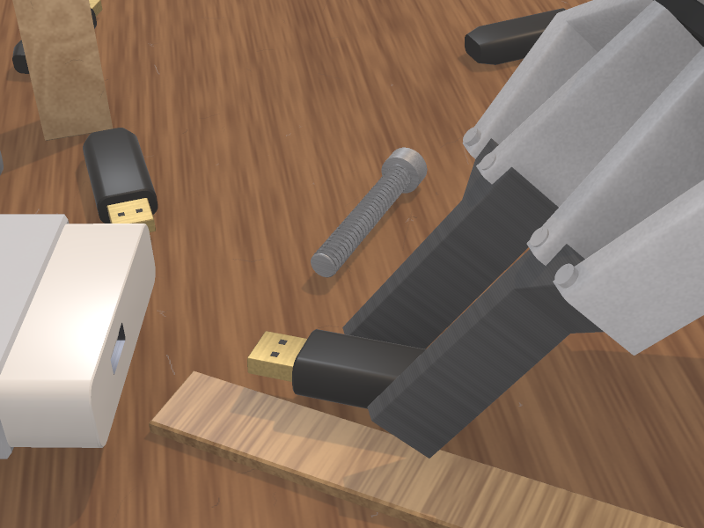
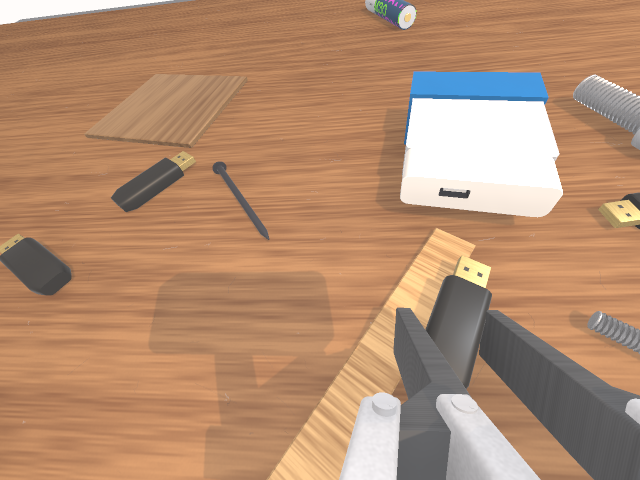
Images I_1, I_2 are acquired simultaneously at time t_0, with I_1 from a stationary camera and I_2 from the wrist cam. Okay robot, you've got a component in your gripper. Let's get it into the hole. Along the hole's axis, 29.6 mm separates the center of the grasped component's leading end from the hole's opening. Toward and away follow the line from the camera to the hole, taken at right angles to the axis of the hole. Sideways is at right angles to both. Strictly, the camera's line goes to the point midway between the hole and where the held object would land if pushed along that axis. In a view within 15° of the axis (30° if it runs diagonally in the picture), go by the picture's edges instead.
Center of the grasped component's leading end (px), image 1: (256, 351)
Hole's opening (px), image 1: (118, 348)
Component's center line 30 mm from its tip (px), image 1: (377, 375)
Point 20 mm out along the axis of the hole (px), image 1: (205, 348)
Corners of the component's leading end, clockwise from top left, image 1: (265, 330), (265, 345), (247, 373), (246, 357)
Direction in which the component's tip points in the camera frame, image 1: [-0.95, -0.16, 0.25]
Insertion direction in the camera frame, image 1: [-1.00, 0.00, 0.06]
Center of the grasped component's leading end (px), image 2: (474, 263)
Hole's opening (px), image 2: (454, 193)
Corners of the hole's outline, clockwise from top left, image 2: (440, 187), (471, 190), (467, 198), (438, 195)
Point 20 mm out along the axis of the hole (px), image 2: (454, 227)
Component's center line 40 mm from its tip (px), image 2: (446, 352)
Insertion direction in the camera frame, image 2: [0.24, -0.79, 0.56]
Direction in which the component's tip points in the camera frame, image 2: [0.48, -0.74, 0.47]
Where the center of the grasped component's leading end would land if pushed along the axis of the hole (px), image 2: (471, 210)
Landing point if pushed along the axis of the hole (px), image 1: (133, 351)
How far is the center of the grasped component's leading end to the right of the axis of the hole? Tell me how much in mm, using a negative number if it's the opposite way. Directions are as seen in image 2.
+7
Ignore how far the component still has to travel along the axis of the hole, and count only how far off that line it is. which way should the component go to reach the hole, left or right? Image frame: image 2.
left
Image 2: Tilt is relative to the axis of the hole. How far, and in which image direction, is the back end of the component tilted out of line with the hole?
14° to the left
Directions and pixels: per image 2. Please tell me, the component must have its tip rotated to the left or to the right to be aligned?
To the left.
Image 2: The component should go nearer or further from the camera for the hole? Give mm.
Nearer, 12 mm.
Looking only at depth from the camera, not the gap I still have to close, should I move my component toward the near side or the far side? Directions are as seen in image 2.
Toward the near side.
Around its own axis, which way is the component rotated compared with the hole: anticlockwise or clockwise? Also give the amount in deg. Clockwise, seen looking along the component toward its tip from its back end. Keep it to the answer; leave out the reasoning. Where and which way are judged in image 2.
Clockwise, 7°
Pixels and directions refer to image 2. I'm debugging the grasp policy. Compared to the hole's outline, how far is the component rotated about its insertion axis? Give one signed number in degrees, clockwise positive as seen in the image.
7°
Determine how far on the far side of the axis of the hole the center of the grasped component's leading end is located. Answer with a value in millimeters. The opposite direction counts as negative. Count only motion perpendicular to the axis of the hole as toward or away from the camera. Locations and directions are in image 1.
+14
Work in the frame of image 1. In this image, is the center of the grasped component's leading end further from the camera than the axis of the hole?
Yes
